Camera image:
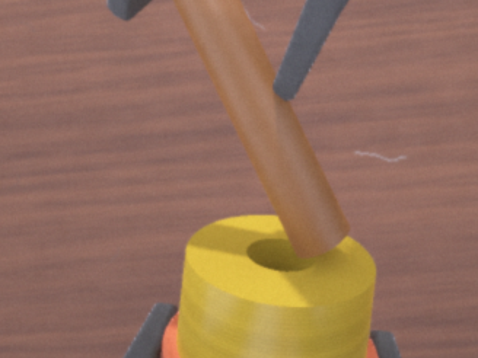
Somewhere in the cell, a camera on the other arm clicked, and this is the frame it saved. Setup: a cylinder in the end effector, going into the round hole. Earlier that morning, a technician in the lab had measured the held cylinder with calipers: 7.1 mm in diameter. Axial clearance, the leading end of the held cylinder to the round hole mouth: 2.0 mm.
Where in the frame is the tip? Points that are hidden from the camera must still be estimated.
[323, 239]
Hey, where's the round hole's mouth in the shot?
[281, 254]
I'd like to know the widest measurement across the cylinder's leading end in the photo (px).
61 px
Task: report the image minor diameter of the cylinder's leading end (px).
23 px
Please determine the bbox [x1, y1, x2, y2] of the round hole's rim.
[246, 238, 315, 271]
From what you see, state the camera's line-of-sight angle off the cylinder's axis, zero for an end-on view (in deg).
69.0°
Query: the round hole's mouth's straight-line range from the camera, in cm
7.6 cm
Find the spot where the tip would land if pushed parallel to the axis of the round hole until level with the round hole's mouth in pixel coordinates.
[321, 257]
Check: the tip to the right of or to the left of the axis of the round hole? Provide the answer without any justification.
right
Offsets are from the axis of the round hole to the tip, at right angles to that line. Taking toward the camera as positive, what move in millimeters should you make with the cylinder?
1 mm
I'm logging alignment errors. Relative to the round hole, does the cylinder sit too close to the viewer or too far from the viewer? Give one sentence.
It sits too far from the viewer.
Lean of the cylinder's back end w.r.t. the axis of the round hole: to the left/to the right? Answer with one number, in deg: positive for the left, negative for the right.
32.3
